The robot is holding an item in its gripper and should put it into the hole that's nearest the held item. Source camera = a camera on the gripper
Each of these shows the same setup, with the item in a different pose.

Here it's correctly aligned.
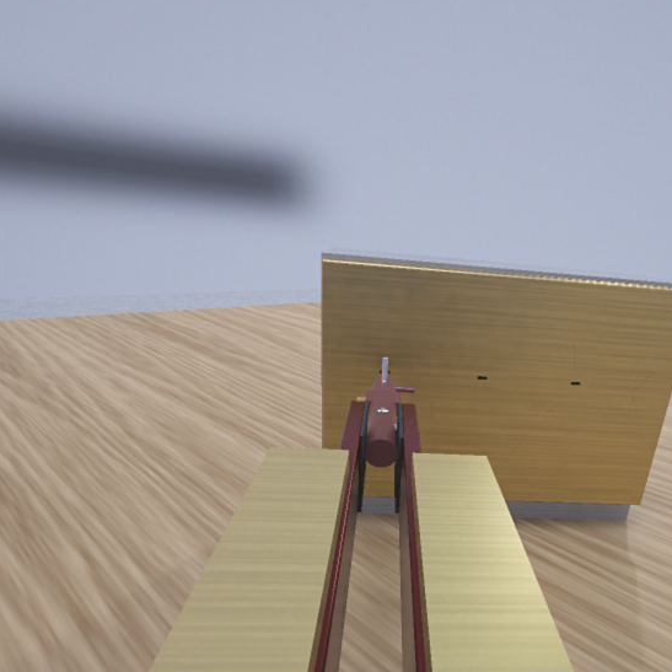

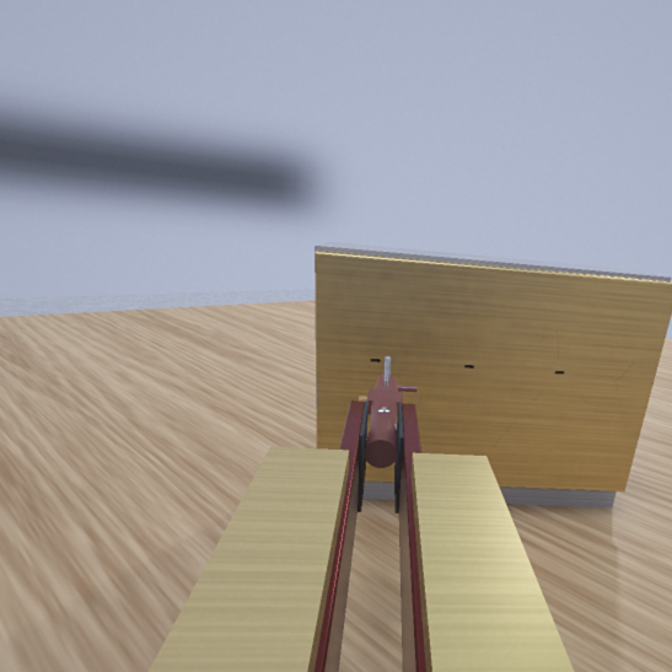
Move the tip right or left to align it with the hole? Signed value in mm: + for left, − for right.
4.9
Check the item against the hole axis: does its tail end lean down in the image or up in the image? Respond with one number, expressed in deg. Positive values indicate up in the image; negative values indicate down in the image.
-1
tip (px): [387, 374]

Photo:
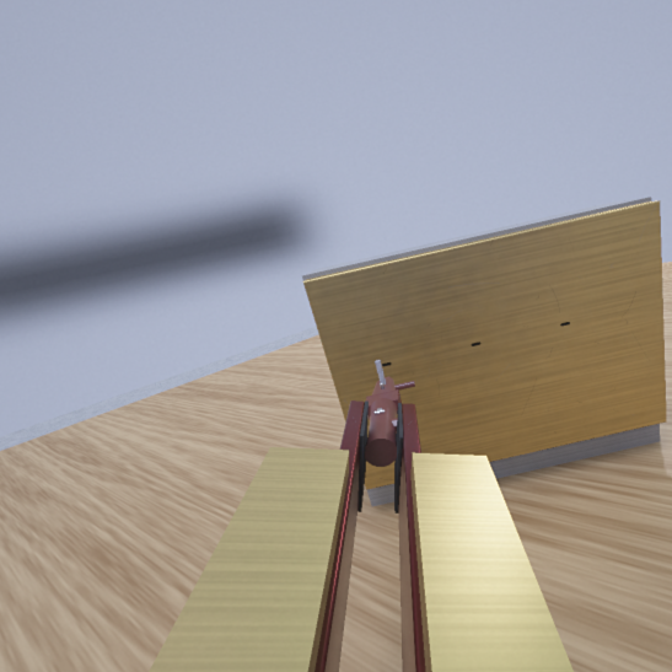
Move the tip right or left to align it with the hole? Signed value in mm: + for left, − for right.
-0.1
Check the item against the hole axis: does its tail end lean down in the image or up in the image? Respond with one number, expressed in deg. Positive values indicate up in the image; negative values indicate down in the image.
0
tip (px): [385, 378]

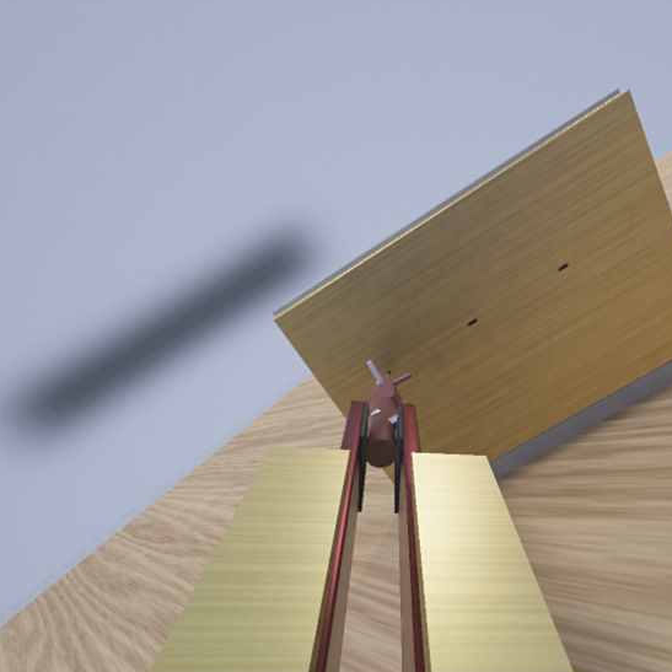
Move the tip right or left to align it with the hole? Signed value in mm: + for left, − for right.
-0.6
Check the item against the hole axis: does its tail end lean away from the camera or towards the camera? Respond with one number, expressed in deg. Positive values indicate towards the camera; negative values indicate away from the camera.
0
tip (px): [384, 375]

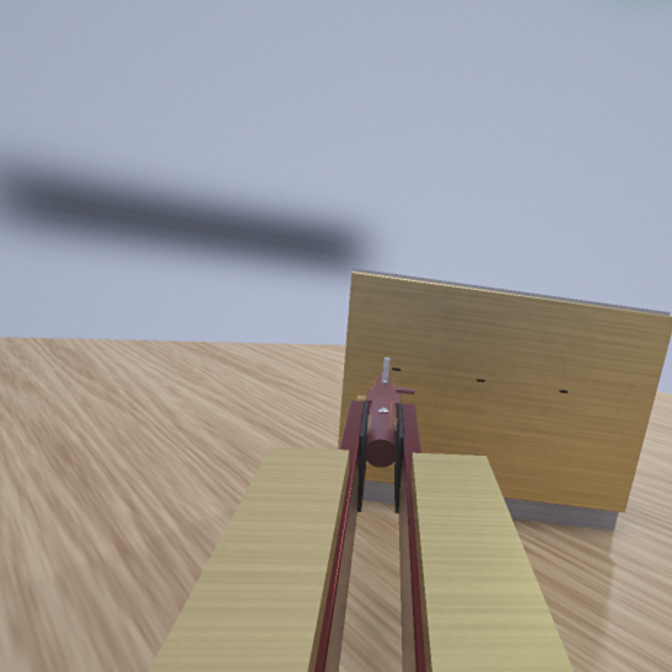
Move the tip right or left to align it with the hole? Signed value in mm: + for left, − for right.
-1.2
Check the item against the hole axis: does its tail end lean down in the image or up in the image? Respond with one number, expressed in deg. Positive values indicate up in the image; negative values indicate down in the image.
-7
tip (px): [384, 375]

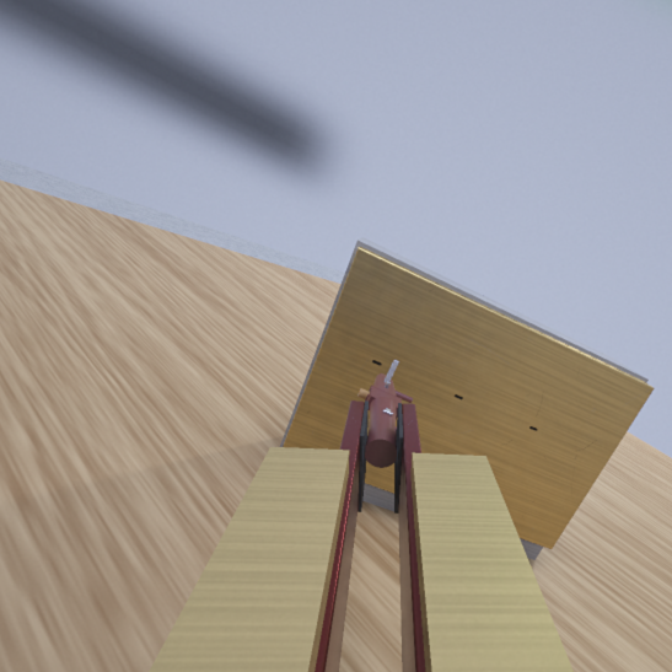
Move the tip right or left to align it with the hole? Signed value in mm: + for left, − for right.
3.4
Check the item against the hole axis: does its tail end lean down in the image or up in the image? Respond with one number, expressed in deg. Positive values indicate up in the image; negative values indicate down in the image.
0
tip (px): [384, 375]

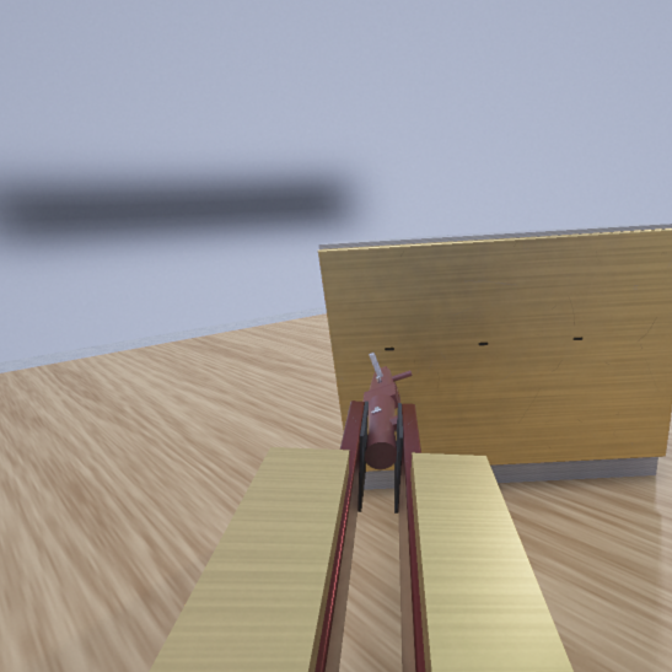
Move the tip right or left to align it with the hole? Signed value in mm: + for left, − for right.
-0.9
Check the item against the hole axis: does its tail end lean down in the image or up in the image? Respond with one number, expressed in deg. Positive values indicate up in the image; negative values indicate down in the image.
-3
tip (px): [382, 368]

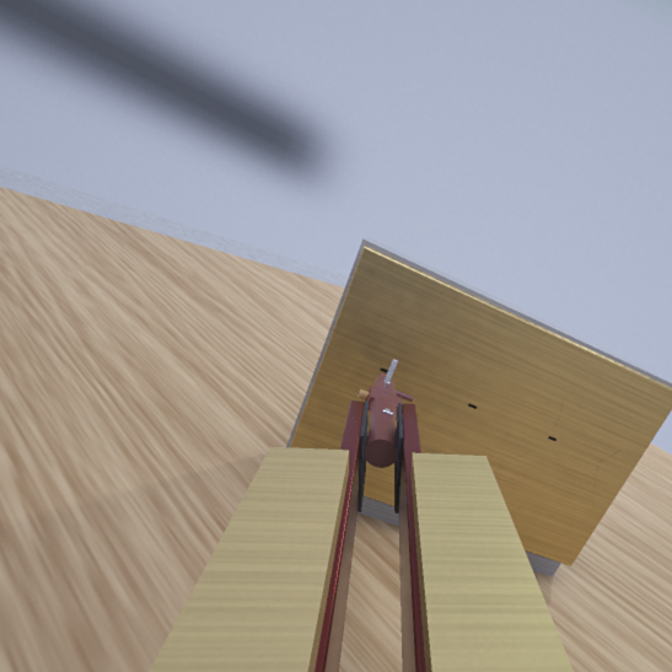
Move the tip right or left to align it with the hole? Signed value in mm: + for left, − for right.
0.0
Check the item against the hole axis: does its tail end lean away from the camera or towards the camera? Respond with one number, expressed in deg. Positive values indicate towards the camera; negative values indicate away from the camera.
0
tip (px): [384, 375]
